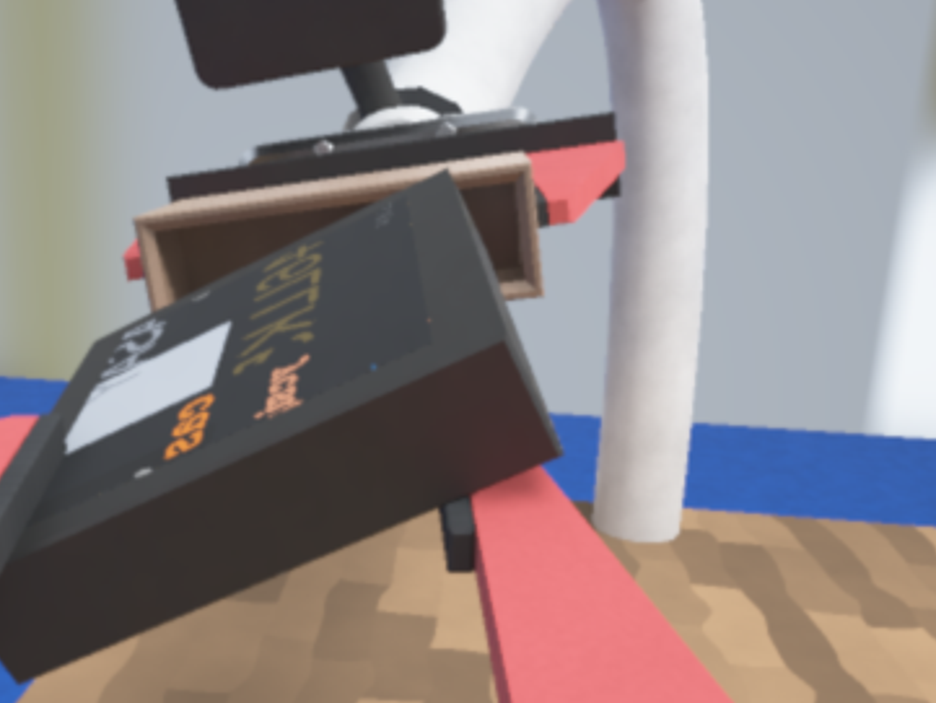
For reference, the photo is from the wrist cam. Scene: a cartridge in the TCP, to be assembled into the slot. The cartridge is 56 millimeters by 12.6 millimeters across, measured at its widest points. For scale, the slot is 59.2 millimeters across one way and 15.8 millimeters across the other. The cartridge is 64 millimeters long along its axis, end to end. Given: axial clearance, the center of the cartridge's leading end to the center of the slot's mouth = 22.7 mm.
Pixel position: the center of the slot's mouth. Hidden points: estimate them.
(335,256)
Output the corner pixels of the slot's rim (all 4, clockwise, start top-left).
(151,232), (515,182), (525,282), (168,326)
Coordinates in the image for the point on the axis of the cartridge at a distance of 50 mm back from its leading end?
(255,454)
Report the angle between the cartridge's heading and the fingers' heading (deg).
0°
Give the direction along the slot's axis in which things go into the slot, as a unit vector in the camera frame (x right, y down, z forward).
[0.12, -0.27, 0.96]
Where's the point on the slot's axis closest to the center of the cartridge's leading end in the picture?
(316,279)
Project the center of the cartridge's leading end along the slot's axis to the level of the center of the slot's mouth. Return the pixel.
(308,270)
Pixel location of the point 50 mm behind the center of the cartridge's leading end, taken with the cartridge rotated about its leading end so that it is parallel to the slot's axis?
(203,384)
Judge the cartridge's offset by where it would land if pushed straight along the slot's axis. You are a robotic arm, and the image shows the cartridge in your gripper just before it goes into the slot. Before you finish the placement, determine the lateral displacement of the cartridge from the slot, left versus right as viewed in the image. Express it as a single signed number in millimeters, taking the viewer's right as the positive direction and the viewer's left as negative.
-4.5 mm
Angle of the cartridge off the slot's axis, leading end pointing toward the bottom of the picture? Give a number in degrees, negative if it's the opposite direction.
-8
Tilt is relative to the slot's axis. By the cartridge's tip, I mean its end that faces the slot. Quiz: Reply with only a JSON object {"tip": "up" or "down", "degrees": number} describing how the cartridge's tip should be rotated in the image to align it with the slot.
{"tip": "down", "degrees": 8}
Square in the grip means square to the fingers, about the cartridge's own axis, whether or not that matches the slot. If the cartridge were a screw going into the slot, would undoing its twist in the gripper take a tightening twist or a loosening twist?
It would take a tightening twist of 25 degrees.
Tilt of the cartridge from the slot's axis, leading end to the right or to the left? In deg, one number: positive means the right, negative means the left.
-6
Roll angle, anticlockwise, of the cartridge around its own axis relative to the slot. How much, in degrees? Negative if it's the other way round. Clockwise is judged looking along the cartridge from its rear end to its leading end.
+18
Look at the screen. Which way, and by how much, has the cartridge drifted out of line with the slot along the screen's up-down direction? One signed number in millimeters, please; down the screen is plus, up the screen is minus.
+2.2 mm
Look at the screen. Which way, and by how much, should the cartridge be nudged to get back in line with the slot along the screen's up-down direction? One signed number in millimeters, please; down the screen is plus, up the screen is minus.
-2.2 mm
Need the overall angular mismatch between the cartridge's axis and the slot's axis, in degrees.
10°
